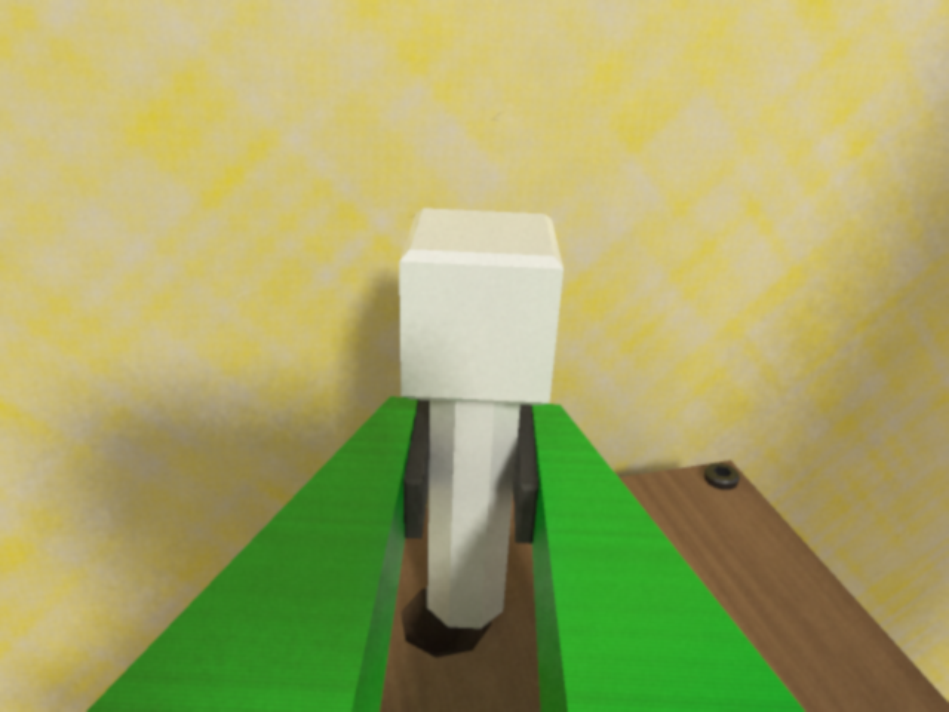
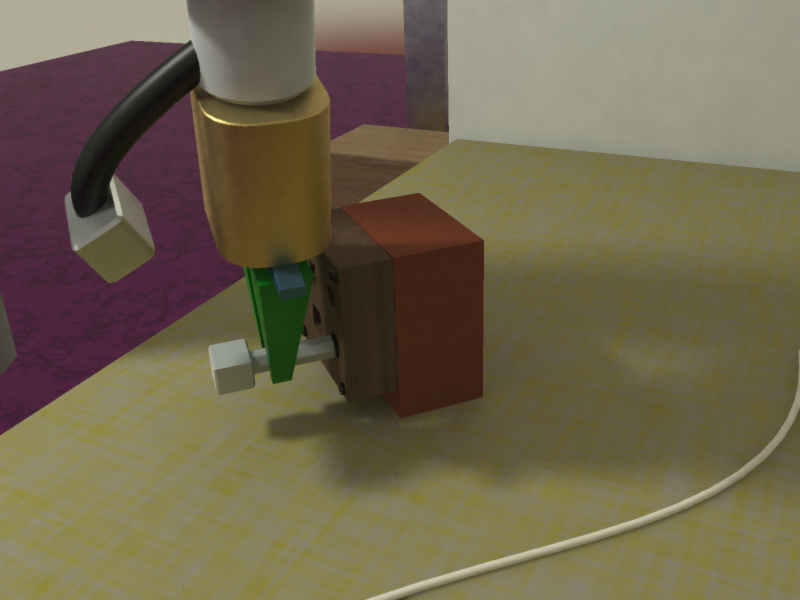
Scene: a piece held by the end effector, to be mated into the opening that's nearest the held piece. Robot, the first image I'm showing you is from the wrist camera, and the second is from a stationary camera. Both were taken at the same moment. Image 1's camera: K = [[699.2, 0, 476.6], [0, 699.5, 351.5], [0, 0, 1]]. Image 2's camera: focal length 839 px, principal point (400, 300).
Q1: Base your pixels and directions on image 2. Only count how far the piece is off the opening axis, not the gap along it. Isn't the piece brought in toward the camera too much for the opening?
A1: No
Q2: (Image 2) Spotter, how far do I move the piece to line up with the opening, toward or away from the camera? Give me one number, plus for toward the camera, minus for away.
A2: +4 mm
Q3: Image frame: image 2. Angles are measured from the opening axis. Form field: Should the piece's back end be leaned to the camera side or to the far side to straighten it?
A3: The back end should be leaned 2° to the camera side.
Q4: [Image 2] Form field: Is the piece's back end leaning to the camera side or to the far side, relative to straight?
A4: The back end leans 2° to the far side.
